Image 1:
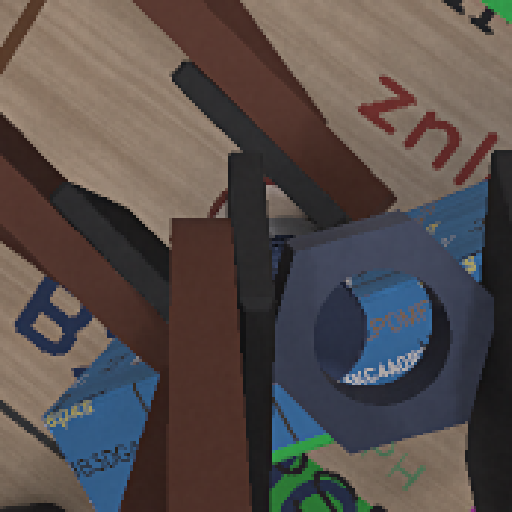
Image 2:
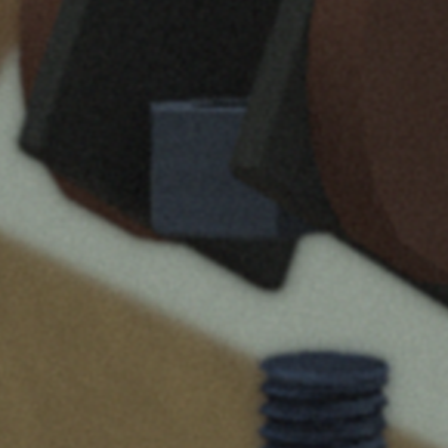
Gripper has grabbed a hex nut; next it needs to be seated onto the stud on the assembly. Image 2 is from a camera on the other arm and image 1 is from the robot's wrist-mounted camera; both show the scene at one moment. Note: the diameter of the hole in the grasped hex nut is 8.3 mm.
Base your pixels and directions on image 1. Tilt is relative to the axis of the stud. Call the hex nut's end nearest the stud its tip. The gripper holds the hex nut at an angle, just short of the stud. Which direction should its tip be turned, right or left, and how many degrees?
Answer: Right, 2.1 degrees
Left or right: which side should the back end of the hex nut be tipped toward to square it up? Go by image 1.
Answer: Left
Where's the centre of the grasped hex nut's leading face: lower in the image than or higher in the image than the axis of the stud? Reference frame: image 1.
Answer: higher
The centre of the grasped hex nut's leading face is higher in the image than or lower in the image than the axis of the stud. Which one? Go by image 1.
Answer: higher
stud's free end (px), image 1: [309, 332]
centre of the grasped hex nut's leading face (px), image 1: [367, 321]
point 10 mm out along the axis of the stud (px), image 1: [320, 355]
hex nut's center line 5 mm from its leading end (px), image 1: [377, 333]
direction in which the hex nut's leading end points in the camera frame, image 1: [-0.05, -0.10, 0.99]
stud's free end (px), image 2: [324, 361]
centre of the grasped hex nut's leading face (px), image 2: [265, 226]
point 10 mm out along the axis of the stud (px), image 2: [329, 185]
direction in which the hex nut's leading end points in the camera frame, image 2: [0.02, 0.97, 0.25]
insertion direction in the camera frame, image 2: [0.00, 0.96, 0.28]
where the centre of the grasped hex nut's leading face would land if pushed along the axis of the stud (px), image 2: [263, 358]
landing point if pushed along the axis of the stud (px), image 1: [356, 305]
